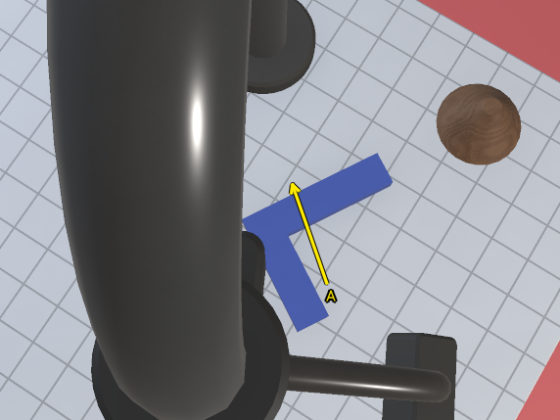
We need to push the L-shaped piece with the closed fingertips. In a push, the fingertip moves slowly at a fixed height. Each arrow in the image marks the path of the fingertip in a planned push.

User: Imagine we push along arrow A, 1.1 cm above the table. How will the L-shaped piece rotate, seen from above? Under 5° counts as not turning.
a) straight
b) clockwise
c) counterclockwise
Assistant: a

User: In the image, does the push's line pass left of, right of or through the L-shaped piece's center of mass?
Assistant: Through it

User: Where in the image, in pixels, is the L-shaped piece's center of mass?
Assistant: [308, 231]

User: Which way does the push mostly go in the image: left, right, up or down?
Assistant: up

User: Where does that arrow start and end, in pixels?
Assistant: From [326, 283] to [292, 184]
